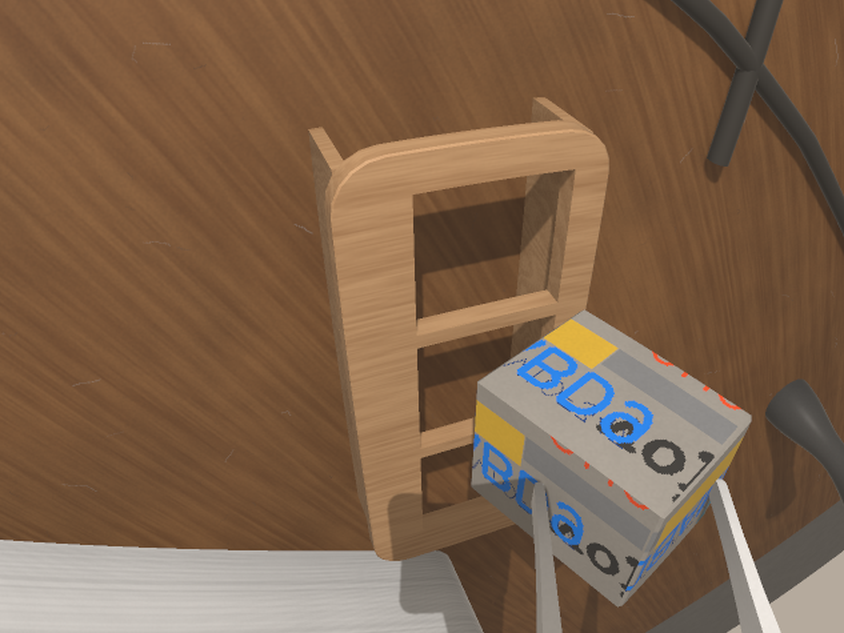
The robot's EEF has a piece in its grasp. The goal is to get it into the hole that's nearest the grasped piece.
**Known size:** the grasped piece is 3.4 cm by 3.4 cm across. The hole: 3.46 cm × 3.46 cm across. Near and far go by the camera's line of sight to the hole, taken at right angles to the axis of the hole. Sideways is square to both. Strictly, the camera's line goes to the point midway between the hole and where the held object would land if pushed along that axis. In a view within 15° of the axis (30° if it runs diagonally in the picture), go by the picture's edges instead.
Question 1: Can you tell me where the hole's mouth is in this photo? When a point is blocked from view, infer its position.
[485, 384]
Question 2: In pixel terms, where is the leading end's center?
[525, 398]
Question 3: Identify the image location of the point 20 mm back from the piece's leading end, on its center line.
[594, 448]
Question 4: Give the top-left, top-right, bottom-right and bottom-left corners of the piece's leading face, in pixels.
[477, 381], [579, 311], [561, 411], [471, 482]
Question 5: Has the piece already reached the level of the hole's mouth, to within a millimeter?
No
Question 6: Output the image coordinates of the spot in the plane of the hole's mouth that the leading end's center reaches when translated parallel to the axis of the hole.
[499, 359]
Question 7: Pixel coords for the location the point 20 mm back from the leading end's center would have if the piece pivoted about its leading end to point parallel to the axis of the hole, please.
[566, 463]
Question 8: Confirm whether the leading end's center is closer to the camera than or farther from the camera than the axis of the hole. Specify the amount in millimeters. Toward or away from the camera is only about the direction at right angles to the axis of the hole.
5 mm closer
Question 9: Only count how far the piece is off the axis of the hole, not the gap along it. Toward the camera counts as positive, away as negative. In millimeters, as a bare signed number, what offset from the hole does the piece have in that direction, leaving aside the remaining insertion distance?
5
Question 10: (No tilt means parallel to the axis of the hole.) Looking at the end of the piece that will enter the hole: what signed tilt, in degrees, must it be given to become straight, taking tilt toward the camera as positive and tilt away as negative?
-10°
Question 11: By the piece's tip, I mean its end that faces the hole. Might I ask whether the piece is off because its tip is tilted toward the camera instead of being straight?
Yes
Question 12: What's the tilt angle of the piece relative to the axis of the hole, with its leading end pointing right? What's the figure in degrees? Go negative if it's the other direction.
-20
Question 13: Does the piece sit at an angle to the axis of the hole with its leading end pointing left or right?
Left
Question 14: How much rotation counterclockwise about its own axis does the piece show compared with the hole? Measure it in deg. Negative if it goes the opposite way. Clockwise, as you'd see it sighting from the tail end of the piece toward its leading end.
0
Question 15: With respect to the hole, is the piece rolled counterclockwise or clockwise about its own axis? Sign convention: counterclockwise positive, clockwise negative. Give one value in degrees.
0
